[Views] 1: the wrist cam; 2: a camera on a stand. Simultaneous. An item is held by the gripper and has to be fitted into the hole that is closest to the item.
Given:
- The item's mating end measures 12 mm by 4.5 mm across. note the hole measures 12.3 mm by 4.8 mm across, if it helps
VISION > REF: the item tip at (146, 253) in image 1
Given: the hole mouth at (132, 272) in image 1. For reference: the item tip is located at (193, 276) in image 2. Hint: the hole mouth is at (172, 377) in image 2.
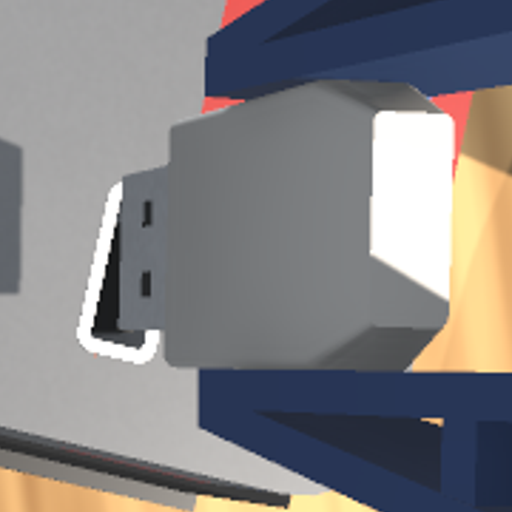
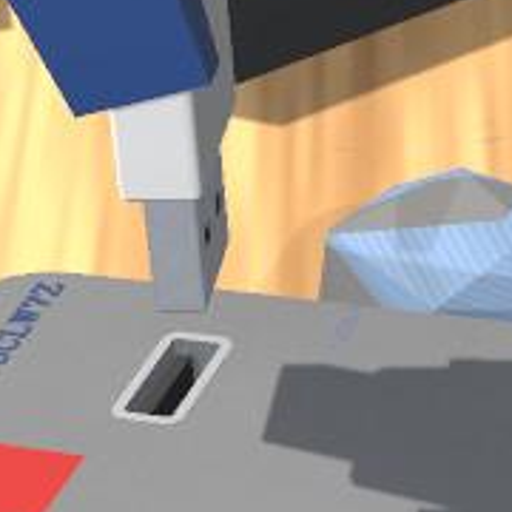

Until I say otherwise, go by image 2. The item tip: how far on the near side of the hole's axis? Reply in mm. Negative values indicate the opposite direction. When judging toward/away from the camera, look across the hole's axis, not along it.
1.6

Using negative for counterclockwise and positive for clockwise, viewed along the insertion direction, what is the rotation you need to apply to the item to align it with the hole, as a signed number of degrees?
+12°

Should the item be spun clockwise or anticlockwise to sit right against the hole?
clockwise

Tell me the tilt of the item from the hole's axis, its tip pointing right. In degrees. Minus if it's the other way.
0

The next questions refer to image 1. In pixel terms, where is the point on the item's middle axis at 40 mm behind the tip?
(405, 220)

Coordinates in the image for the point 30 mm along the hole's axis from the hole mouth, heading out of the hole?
(295, 253)

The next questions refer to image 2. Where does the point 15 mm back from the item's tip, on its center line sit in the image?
(176, 120)

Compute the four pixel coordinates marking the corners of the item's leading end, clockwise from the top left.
(180, 241), (230, 241), (206, 313), (155, 313)

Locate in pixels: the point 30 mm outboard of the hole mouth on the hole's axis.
(135, 74)

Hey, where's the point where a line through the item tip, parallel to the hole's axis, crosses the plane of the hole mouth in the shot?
(205, 382)

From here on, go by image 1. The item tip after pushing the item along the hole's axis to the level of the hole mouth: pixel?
(96, 260)

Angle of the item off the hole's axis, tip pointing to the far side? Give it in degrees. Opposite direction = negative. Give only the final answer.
0
